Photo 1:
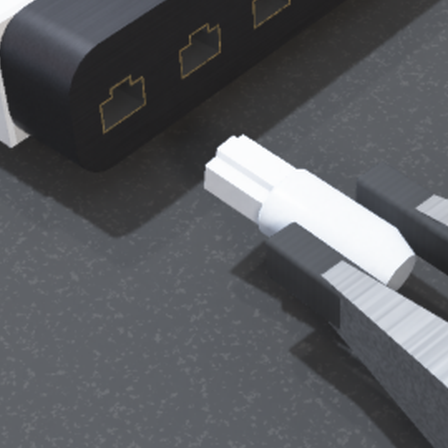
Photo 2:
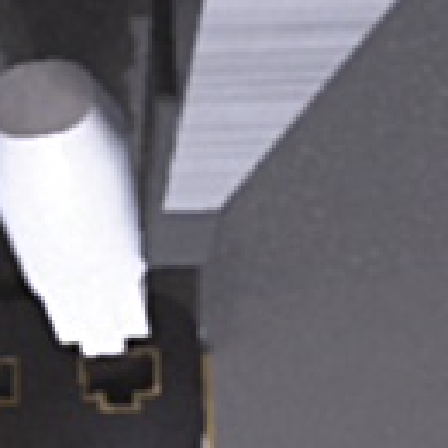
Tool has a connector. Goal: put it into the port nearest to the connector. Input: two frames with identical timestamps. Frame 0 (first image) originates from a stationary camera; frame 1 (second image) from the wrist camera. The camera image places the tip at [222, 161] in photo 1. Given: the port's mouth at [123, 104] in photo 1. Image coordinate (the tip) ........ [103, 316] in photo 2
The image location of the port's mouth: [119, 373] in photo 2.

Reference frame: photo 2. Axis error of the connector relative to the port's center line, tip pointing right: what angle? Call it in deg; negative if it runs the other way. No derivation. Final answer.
0

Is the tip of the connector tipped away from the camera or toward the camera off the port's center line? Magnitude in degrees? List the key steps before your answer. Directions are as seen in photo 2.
If it were straight, the connector would be seen about 20° from end-on
It's seen about 29° from end-on
Its back end leans 29 - 20 = 9° away from the camera, so its tip points toward the camera
Final answer: toward, 9 degrees

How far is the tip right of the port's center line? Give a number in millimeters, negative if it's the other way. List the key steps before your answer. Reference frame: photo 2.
Tip at [103, 316], port at [119, 373]
Gap along the axis ≈ 28.9 mm
Pushed straight in, it lands at [119, 374]
Its miss has a component of 0.4 px right
Scale that way ≈ 5.97 px/mm
Offset = 0.4 / 5.97 = 0.1 mm
Final answer: 0.1
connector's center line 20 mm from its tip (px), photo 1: [300, 212]
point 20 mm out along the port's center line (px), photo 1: [191, 143]
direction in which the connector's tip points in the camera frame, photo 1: [-0.76, -0.52, 0.39]
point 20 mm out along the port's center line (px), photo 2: [108, 335]
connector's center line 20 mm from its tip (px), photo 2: [80, 236]
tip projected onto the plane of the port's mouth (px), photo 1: [122, 104]

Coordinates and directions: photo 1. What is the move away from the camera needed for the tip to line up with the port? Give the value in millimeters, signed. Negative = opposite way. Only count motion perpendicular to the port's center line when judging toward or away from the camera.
0.2
